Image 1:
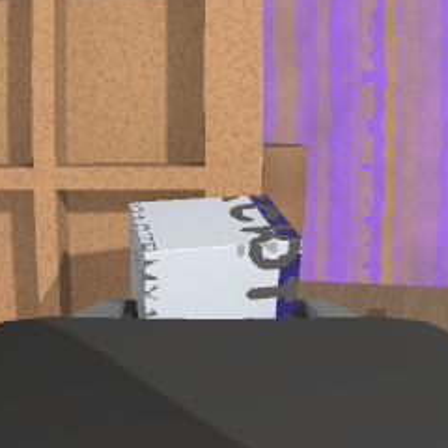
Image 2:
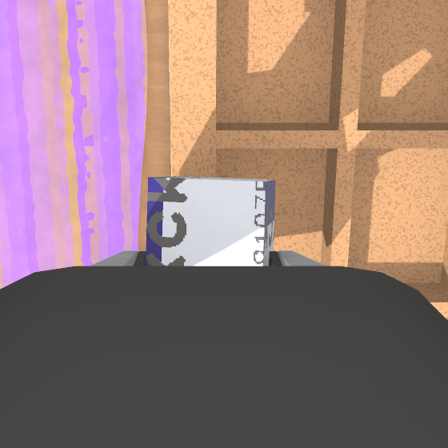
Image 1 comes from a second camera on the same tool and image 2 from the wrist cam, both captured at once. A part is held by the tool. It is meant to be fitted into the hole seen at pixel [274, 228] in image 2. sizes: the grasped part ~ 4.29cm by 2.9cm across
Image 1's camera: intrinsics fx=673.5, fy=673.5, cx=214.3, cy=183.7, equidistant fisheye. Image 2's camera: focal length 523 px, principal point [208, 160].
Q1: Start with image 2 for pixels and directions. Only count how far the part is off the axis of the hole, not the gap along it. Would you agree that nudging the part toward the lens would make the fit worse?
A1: No

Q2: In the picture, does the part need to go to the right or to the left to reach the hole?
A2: It needs to go to the right.

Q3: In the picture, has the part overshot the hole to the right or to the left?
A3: It has overshot to the left.

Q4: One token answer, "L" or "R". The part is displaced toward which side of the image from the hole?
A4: L

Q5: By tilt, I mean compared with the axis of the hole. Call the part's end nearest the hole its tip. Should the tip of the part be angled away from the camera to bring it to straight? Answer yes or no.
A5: no

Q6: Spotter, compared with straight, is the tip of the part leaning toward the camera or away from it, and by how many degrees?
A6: Away from the camera, 17.2°

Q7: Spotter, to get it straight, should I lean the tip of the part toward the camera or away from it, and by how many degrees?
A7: Toward the camera, 17.2°

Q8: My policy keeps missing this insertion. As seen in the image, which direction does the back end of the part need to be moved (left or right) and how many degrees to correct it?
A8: Right, 10.2 degrees

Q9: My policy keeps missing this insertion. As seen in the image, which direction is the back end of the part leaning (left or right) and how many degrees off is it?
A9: Left, 10.2 degrees

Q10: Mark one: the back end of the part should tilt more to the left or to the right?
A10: right
